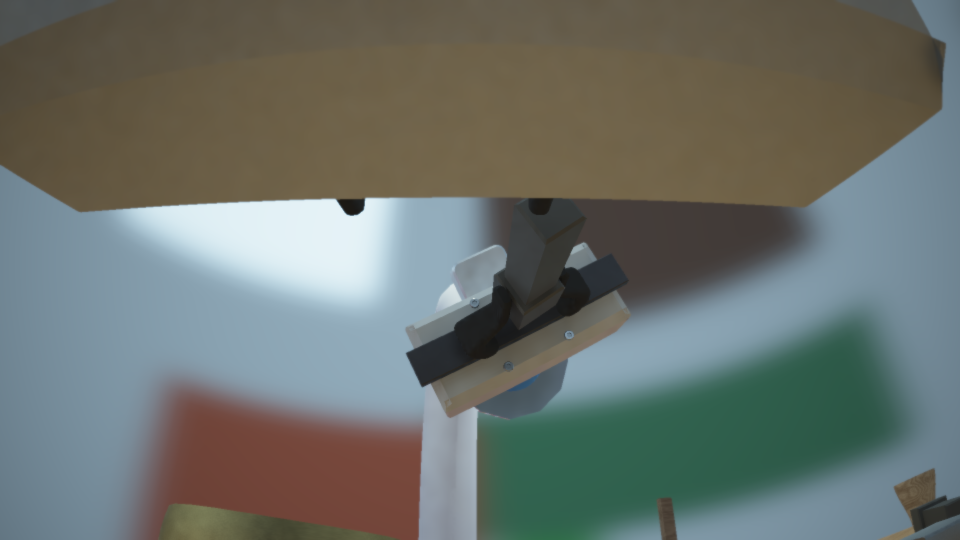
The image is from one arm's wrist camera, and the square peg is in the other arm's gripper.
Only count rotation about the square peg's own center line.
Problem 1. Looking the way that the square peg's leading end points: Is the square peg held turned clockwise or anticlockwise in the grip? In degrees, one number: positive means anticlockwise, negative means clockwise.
-7

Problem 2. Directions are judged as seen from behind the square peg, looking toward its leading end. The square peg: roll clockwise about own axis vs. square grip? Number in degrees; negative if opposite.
7
